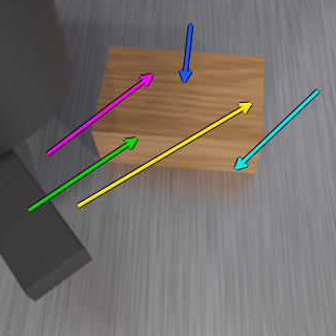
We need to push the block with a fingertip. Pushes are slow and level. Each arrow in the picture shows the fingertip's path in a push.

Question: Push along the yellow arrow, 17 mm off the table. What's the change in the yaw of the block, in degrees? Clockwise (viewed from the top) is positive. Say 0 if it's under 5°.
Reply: -30
